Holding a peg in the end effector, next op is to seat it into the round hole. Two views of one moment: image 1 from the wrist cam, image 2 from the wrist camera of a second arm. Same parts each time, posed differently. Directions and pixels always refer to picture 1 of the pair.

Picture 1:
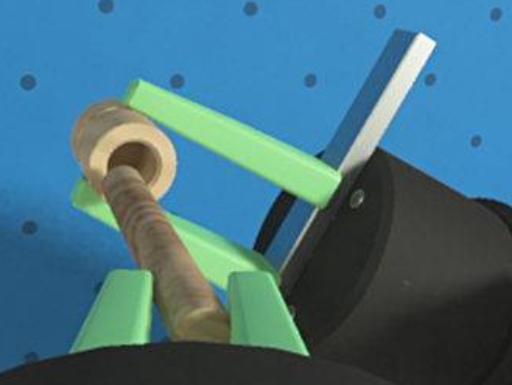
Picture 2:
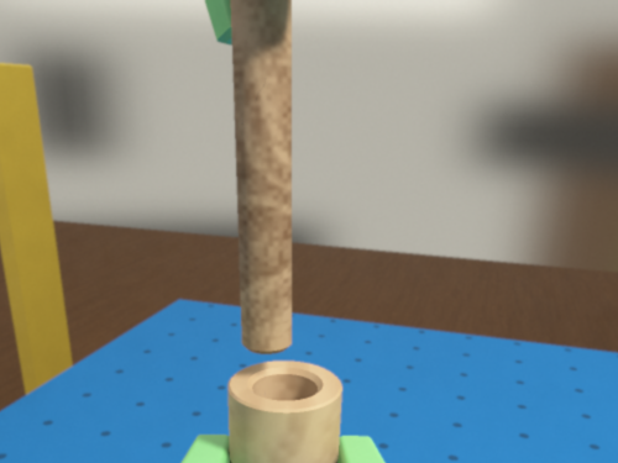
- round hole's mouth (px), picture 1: [133, 167]
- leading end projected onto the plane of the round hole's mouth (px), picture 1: [115, 175]

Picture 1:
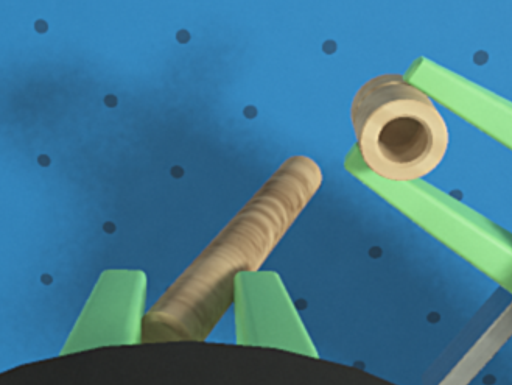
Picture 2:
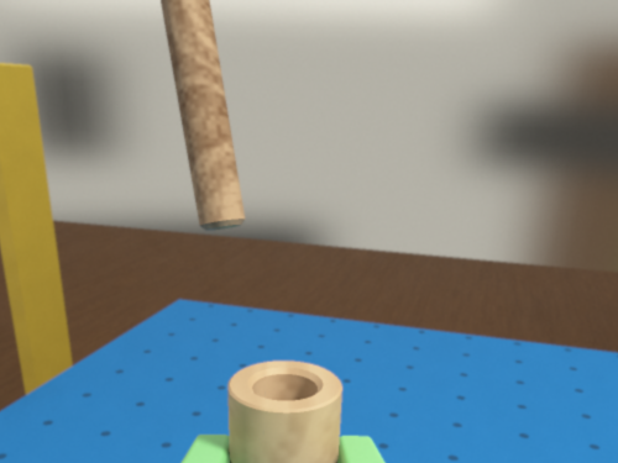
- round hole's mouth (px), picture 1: [403, 141]
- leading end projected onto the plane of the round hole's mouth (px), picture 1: [299, 138]
